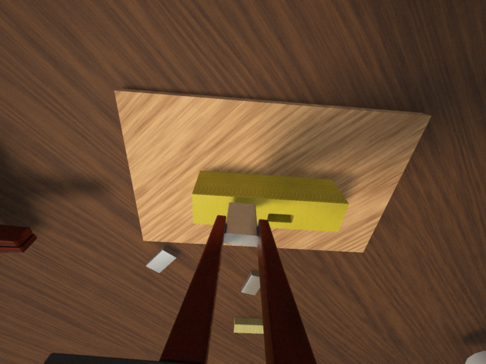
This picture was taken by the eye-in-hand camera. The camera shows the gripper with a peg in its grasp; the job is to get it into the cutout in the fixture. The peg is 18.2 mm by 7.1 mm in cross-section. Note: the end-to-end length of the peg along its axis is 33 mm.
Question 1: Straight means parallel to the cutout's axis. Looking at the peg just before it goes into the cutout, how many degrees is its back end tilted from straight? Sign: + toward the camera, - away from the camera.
+7.1°
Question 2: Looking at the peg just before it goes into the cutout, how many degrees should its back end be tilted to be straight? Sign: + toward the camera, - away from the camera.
-7.1°
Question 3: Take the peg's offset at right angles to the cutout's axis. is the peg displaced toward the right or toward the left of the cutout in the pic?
toward the left
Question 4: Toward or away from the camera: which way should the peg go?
Away from the camera
